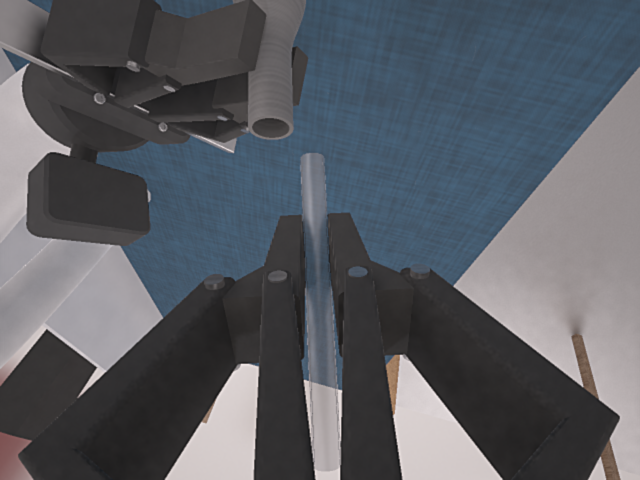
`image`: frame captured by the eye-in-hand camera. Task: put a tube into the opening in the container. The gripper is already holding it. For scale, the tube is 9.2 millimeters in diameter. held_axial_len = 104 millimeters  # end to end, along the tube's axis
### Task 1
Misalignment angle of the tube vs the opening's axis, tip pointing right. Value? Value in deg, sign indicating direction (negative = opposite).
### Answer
0
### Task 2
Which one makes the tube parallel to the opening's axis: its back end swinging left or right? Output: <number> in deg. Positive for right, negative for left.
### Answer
0
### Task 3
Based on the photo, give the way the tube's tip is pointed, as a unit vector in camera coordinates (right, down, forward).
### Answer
[-0.05, -0.97, 0.22]
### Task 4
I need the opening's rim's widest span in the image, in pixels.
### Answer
37 px
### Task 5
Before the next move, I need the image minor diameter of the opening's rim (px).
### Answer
20 px
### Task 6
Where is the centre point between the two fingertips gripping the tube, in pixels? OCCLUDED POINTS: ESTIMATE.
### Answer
(316,240)
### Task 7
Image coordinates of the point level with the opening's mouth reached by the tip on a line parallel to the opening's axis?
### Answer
(311,137)
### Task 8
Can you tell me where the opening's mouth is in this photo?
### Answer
(271,128)
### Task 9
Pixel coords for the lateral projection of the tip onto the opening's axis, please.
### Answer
(271,150)
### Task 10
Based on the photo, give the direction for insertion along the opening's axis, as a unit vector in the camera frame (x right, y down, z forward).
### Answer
[-0.05, -0.97, 0.23]
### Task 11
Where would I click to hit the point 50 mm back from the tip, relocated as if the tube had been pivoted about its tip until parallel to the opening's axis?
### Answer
(317,290)
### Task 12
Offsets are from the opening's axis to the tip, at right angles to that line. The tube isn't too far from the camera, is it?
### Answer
Yes, it is.
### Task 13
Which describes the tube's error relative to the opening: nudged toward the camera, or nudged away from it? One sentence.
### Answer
It's nudged away from the camera.
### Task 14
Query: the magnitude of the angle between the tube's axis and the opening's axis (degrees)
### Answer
0 degrees
